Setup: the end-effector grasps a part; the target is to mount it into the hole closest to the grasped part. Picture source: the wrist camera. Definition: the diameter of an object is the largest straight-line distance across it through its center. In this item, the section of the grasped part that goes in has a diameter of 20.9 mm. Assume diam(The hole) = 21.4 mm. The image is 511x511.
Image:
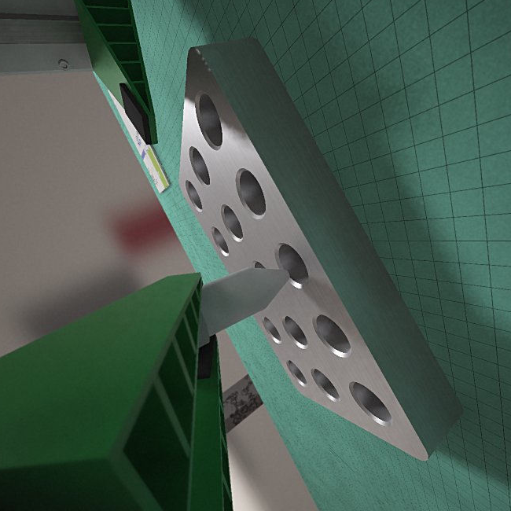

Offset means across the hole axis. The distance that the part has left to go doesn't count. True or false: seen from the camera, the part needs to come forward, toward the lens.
True
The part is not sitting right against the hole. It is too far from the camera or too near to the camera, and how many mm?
Too far from the camera, by 5.6 mm.
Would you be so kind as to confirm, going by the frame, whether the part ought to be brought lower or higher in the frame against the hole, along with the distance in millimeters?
Higher, 2.5 mm
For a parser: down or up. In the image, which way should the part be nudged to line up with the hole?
up
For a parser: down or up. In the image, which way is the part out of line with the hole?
down
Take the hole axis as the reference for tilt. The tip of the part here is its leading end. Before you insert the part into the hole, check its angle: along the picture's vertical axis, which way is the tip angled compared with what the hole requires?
Down
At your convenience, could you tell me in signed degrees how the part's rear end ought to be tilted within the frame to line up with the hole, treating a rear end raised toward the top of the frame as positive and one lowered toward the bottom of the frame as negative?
-7°
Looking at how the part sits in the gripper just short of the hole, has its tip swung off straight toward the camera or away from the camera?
Its tip has swung 6° away from the camera.
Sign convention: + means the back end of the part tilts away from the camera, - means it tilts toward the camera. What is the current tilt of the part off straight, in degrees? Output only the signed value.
-6
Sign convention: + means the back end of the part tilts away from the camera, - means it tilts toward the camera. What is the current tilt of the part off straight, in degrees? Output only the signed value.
-6
